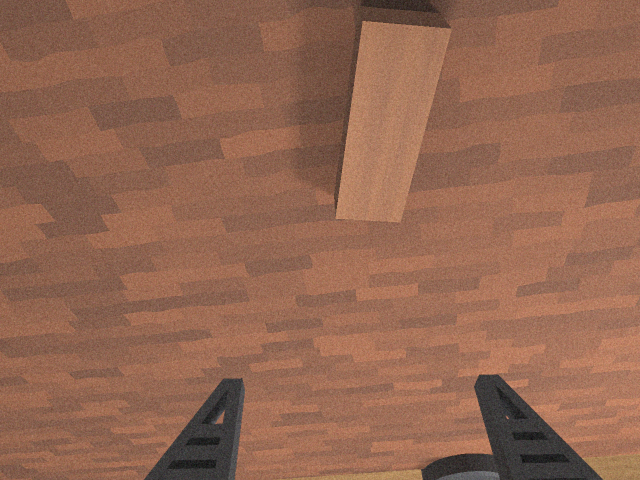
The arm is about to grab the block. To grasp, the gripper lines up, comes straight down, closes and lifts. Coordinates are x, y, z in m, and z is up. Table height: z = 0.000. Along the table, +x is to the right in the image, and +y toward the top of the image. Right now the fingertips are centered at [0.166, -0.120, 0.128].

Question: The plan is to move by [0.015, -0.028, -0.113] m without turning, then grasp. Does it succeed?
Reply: Yes

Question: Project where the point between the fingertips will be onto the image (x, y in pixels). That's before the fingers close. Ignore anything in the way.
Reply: [370, 200]

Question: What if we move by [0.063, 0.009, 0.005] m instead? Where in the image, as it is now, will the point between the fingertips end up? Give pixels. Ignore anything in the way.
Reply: [633, 380]
